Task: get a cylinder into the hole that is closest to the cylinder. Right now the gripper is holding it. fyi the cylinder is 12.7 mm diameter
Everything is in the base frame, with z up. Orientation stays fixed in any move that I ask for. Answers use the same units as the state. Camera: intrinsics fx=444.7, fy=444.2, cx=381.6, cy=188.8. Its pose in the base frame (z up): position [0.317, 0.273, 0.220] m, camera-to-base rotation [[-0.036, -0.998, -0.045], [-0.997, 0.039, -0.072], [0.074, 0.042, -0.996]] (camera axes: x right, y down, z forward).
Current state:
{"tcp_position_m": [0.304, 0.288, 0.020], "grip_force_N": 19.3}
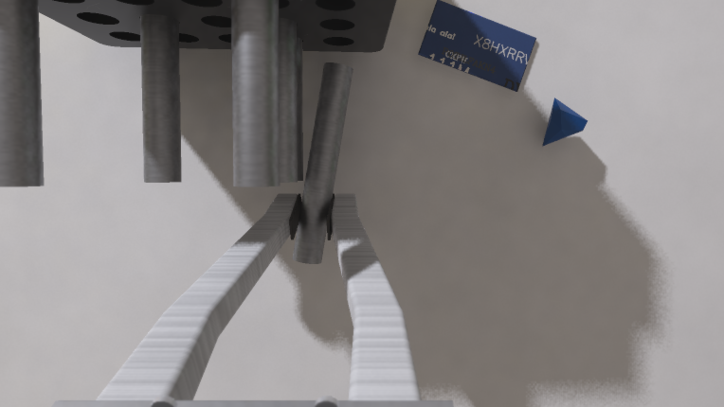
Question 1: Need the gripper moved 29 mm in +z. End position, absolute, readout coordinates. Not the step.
[0.304, 0.288, 0.049]
